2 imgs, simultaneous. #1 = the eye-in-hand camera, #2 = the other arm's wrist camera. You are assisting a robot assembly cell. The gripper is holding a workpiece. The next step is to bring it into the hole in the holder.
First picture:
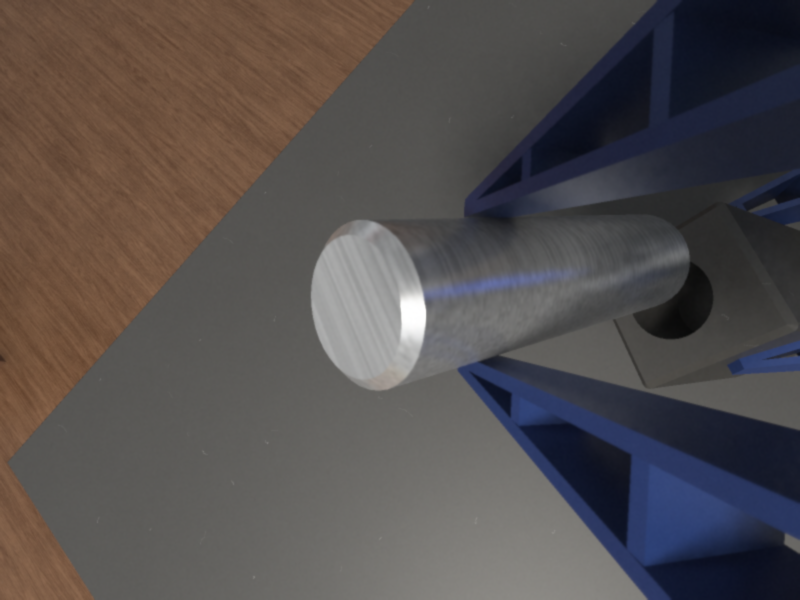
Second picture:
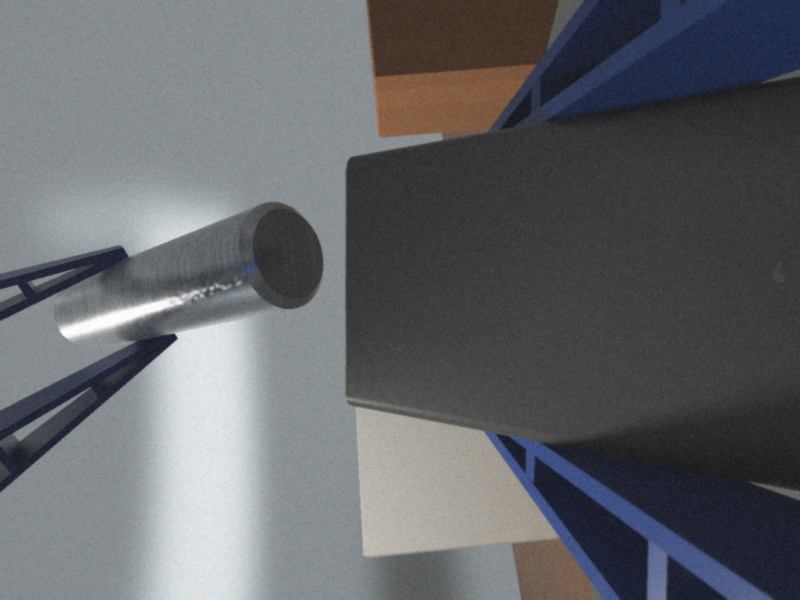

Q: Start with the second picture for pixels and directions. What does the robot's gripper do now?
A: Tilt the workpiece's tail end 10 degrees toward the top of the picture, pivoting on its leading end. Shift the workpiece 5 mm toward the bottom of the picture and 9 mm to the far side. Then guide it straight in.
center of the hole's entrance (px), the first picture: (669, 298)
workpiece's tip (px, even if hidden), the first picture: (642, 261)
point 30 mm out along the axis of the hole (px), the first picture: (616, 294)
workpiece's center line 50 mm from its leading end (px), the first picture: (536, 278)
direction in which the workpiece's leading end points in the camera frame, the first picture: [0.73, -0.12, 0.68]
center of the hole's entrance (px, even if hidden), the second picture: (423, 274)
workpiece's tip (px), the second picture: (290, 253)
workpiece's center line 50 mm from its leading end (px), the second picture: (168, 289)
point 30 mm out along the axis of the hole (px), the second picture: (317, 275)
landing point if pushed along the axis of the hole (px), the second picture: (394, 249)
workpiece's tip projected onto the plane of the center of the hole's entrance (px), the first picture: (691, 269)
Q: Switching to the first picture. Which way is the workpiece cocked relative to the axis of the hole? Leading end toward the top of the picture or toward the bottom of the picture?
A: up
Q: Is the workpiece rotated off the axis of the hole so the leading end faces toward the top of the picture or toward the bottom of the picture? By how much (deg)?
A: up, 8 degrees
